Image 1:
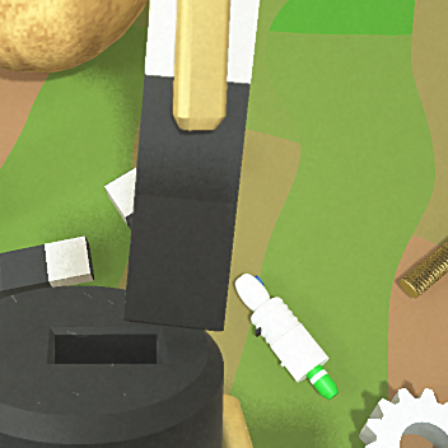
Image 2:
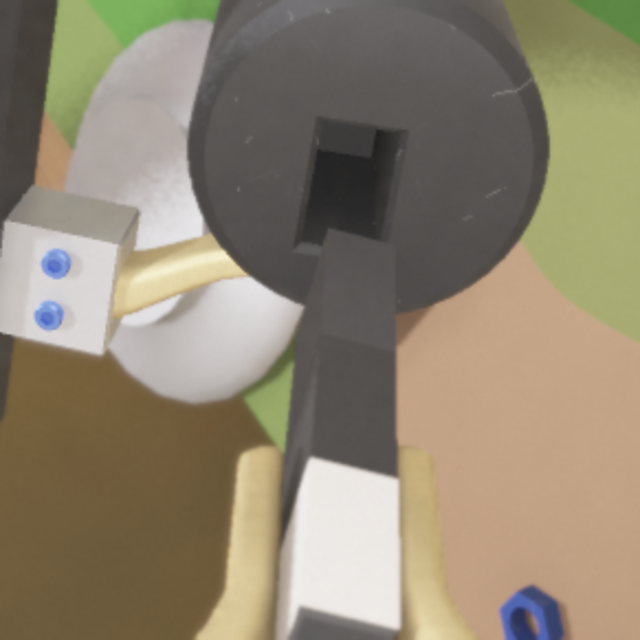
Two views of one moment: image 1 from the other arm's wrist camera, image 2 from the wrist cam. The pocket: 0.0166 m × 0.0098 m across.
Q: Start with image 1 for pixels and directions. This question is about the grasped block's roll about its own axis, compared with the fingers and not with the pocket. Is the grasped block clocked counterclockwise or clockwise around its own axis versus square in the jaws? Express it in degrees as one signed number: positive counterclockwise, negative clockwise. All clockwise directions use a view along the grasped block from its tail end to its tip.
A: -15.1
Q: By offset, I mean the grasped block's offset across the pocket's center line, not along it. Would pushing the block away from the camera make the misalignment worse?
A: Yes
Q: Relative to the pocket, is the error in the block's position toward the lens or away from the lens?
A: Away from the lens
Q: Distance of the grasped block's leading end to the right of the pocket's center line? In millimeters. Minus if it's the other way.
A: +10.1
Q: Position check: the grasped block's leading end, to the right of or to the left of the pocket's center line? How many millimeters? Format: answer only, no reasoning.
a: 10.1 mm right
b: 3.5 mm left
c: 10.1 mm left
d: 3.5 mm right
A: a
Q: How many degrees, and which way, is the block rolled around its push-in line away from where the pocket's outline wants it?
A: 5.3° clockwise.
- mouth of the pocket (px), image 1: [106, 344]
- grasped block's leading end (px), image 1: [172, 314]
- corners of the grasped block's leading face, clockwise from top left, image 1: [128, 299], [215, 308], [219, 331], [126, 321]
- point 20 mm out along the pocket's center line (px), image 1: [107, 220]
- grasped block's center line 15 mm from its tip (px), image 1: [181, 223]
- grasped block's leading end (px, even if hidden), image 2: [345, 286]
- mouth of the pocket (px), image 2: [350, 191]
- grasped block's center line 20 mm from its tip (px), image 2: [339, 398]
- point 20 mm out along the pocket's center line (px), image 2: [353, 278]
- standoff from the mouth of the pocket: 4.3 mm
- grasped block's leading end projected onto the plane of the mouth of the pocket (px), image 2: [345, 268]
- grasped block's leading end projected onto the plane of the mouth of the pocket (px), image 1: [172, 340]
